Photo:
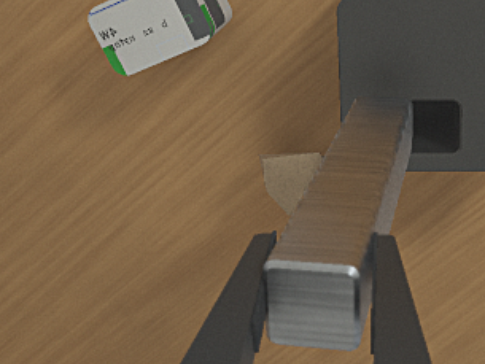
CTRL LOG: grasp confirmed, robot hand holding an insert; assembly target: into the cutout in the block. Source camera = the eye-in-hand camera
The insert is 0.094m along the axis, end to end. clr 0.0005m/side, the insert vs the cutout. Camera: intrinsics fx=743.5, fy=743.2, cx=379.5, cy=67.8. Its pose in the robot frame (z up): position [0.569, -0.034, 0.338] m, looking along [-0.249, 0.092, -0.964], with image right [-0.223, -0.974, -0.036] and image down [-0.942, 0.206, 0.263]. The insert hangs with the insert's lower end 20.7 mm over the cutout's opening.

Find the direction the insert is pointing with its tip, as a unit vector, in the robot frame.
[-0.01, -0.11, -0.99]
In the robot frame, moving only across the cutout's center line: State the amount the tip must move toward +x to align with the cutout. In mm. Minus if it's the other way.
-12.0
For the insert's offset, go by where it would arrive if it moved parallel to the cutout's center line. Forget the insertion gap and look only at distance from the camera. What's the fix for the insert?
Move it away from the camera.
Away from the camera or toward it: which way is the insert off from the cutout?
toward
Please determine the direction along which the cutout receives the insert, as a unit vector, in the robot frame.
[0.00, 0.00, -1.00]
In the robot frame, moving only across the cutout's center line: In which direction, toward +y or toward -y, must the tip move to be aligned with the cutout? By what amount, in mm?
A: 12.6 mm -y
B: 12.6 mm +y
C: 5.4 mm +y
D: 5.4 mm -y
A
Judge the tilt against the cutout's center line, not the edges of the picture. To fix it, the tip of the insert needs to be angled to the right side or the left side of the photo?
It needs to be angled to the left side.
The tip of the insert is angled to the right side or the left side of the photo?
It is angled to the right side.
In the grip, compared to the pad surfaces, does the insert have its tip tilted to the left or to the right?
Right
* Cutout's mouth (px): (431, 128)
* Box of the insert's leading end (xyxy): [358, 97, 409, 148]
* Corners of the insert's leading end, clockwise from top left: (358, 97), (409, 99), (409, 148), (358, 146)
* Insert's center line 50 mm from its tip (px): (354, 198)
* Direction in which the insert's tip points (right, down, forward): [0.14, -0.27, 0.95]
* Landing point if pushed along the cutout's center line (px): (385, 101)
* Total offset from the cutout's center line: 17.4 mm
